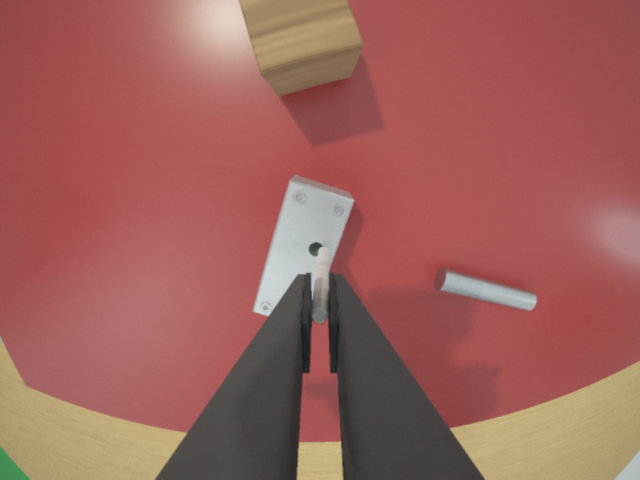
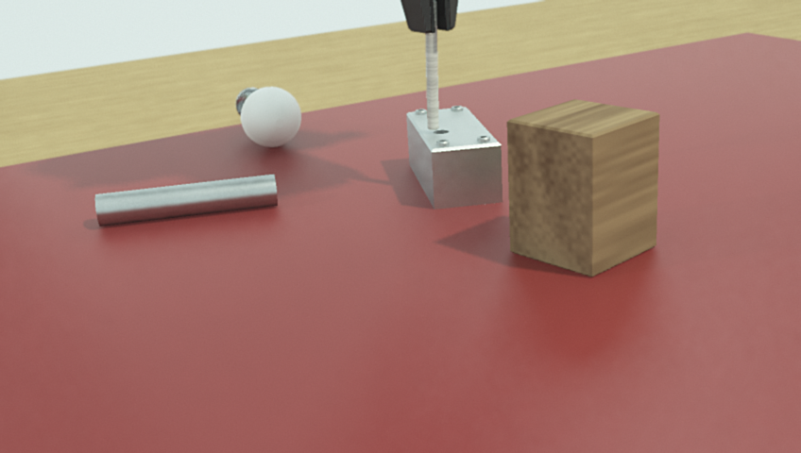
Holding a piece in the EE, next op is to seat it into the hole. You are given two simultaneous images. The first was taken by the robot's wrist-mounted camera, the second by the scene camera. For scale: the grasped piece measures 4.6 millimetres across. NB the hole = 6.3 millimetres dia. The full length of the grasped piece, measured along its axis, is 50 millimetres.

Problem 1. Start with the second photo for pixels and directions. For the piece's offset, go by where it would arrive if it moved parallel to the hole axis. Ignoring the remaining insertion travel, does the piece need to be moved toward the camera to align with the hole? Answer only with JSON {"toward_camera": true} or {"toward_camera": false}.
{"toward_camera": false}

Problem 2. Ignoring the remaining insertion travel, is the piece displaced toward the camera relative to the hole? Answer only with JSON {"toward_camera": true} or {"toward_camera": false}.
{"toward_camera": true}

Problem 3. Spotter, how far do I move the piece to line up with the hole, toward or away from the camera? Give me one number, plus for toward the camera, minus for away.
-1 mm

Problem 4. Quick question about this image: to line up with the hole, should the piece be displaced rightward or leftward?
It should be displaced rightward.

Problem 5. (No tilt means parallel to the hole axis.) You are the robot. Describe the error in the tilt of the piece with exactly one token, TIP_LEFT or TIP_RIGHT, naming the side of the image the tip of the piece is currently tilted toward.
TIP_LEFT
